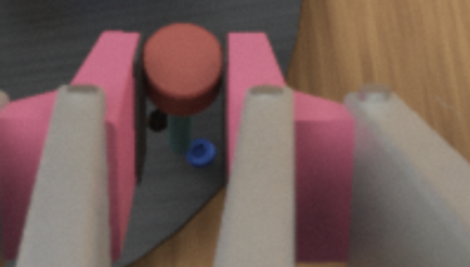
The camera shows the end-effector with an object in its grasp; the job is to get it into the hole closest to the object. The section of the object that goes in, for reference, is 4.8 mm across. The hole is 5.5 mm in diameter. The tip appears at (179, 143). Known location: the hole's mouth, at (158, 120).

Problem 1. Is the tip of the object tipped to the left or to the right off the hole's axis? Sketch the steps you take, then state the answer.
Tip at (179, 143)
30 mm back along its center line: (181, 86)
If it were straight, that would be at (134, 78)
The difference has a component of 45.7 px to the right
At about 5.38 px/mm, that's 45.7 / 5.38 = 8.5 mm
Its top leans asin(8.5 / 30) = 16° that way, so its tip points to the left
Final answer: left

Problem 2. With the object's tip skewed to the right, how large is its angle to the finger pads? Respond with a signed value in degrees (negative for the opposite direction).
-3

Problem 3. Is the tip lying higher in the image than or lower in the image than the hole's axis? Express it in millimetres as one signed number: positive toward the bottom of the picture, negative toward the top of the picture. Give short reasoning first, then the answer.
Tip at (179, 143), hole at (158, 120)
Gap along the axis ≈ 2.8 mm
Pushed straight in, it lands at (183, 149)
Its miss has a component of 31.2 px toward the bottom of the picture
Scale that way ≈ 4.36 px/mm
Offset = 31.2 / 4.36 = 7.2 mm
Final answer: +7.2

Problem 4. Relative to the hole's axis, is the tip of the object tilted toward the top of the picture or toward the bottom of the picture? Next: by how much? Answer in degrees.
3 degrees up

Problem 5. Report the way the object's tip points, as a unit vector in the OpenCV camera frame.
[-0.04, 0.54, 0.84]
